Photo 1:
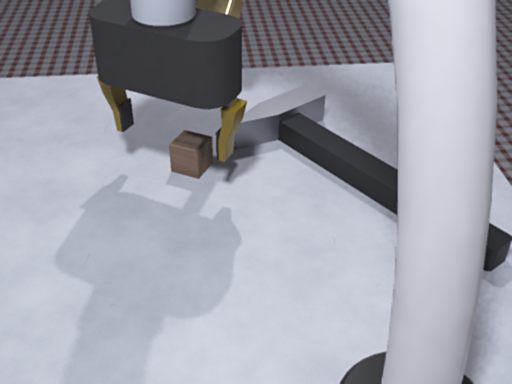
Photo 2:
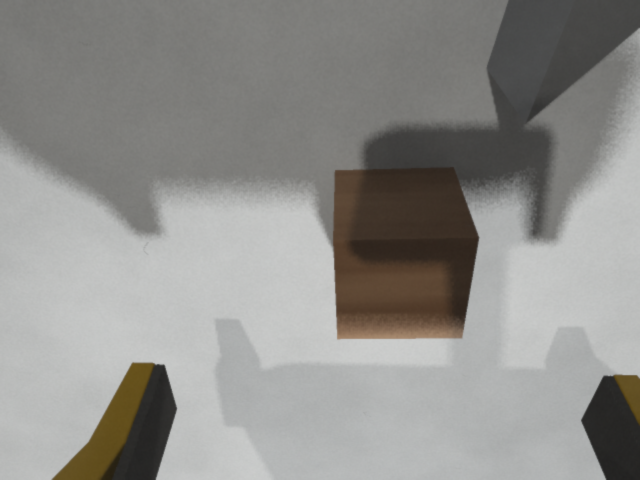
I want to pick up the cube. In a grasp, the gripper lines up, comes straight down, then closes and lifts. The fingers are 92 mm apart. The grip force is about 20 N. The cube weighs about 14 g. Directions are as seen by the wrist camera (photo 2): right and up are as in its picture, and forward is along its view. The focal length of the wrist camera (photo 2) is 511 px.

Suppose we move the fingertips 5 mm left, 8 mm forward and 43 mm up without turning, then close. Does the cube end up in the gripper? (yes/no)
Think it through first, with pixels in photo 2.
Open fingertips: (160, 194) and (551, 200)
Their height above the table: 6 mm
Way in: clear.
The fingers overlap it by 22 mm from their tips.
Width at the pads: 29 mm
Once gripped, the pads press on it head-on.
Weight: about 14 g
Center of mass: (396, 251), 11 mm horizontally from the middle of where it's gripped
The pads can hold that.
Answer: yes
